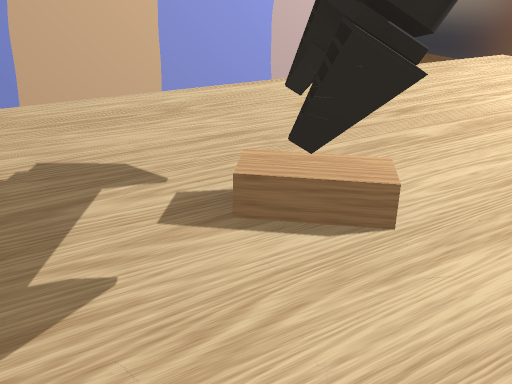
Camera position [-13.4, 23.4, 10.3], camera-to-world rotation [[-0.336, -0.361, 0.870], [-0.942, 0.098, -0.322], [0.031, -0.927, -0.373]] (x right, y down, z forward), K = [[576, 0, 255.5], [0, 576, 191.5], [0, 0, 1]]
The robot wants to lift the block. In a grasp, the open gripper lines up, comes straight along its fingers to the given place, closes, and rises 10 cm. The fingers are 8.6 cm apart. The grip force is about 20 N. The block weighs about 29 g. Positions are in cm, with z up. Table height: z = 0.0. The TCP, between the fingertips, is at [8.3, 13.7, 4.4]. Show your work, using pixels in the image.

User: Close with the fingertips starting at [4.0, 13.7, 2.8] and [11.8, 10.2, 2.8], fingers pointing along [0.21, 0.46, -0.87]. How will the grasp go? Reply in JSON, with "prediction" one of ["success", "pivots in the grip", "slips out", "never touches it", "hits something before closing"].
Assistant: Open fingertips: [337, 185] and [329, 124]
Their height above the table: 2.8 cm
Way in: clear.
Between the pads: nothing. They close 0.6 cm short of it.
Answer: {"prediction": "never touches it"}
